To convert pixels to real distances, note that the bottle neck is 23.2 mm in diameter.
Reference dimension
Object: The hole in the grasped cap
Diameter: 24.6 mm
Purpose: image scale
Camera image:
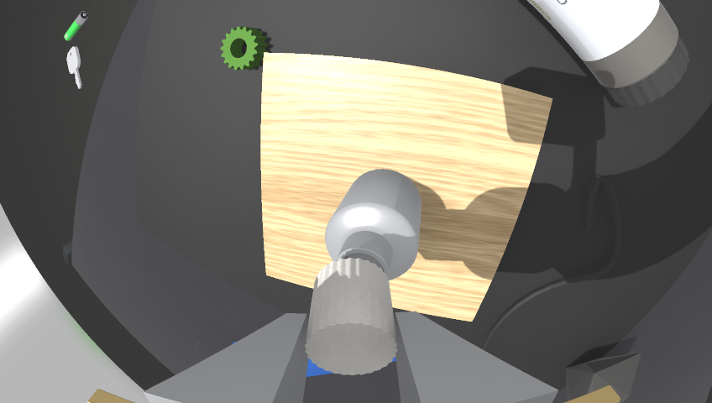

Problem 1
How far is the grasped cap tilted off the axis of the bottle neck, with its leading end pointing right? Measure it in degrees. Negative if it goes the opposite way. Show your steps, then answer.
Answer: Leading end at [351, 287]
30 mm back along its center line: [351, 350]
If it were straight, that would be at [329, 347]
The difference has a component of 21.2 px right
At about 3.19 px/mm, that's 21.2 / 3.19 = 6.6 mm
Its rear end leans asin(6.6 / 30) = 13° that way, so its leading end points left
Final answer: -13

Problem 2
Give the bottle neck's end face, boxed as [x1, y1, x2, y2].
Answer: [335, 249, 388, 291]

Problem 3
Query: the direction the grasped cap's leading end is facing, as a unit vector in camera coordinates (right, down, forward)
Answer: [0.00, -0.44, 0.90]

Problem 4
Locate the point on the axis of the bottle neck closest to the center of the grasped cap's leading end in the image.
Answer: [355, 288]

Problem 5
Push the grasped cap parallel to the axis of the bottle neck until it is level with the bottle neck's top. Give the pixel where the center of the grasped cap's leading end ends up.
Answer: [357, 270]
